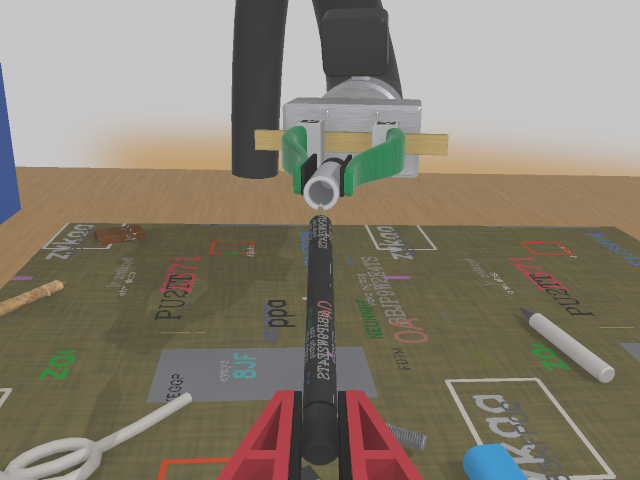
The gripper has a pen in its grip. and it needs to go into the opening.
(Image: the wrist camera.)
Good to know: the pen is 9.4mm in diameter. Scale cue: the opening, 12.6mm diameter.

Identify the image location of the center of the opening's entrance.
(320, 193)
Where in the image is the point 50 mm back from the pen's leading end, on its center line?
(320, 263)
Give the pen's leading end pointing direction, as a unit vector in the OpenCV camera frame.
[0.00, -0.50, 0.87]
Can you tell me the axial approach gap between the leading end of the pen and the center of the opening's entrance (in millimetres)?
24 mm
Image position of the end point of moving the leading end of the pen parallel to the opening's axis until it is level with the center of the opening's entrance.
(328, 191)
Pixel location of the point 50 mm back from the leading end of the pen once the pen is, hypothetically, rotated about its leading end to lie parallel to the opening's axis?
(299, 239)
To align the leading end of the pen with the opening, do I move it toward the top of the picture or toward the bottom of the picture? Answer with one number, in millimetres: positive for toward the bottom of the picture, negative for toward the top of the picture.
+1
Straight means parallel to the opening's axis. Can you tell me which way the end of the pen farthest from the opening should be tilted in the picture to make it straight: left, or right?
Left
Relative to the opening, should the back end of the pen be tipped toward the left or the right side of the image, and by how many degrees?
Toward the left side, 9 degrees
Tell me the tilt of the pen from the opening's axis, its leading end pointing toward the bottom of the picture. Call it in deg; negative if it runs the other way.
-11
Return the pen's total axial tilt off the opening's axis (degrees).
14°
